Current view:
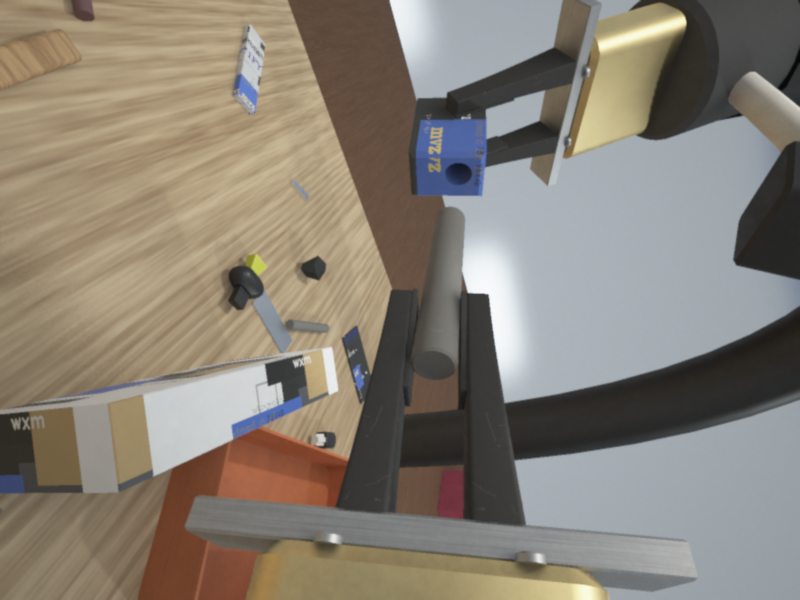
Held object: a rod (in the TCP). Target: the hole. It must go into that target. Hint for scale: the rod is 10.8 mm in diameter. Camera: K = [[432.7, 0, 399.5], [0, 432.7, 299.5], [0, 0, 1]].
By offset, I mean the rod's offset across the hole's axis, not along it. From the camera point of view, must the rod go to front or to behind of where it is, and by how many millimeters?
To behind, 3.6 mm
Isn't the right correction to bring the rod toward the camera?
No
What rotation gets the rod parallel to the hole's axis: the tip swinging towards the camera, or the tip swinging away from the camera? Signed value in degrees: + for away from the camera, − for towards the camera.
-16
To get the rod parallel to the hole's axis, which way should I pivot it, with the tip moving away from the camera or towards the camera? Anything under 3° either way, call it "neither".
towards
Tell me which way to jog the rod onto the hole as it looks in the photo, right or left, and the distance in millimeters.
Right, 2.0 millimeters
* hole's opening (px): (458, 174)
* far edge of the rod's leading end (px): (449, 231)
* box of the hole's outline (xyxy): [444, 162, 471, 185]
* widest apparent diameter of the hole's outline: 27 px
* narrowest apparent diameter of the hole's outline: 22 px
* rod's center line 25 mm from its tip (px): (446, 255)
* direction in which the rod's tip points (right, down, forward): [0.14, -0.60, 0.78]
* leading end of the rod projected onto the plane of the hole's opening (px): (453, 166)
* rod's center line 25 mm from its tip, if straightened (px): (446, 271)
